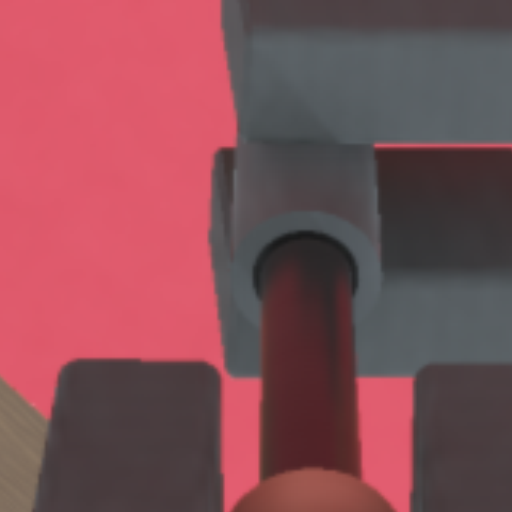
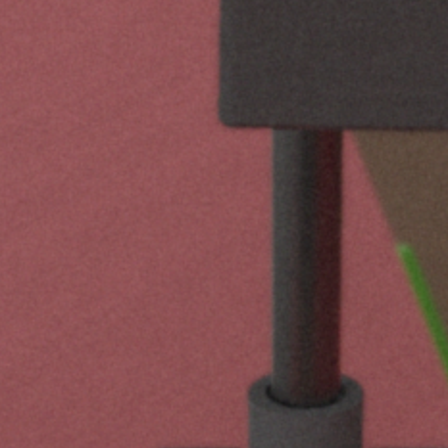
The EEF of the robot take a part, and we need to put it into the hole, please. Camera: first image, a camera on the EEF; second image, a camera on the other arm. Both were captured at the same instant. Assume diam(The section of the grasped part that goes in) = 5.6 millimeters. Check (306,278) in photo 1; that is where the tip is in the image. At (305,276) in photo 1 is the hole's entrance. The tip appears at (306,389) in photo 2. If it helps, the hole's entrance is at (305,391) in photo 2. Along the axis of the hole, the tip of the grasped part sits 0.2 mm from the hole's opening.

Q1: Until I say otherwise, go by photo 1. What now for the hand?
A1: It's lined up and straight, so slide it straight in.
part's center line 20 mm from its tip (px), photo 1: (311,479)
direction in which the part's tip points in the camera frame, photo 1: [-0.01, -0.35, 0.94]
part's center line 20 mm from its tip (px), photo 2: (307,151)
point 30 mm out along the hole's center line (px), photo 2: (305,26)
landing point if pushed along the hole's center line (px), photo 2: (306,391)
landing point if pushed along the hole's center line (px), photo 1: (306,276)
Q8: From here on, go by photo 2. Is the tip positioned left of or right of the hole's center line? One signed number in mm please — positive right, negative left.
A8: 0.0
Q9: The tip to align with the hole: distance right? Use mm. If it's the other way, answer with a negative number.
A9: 0.0
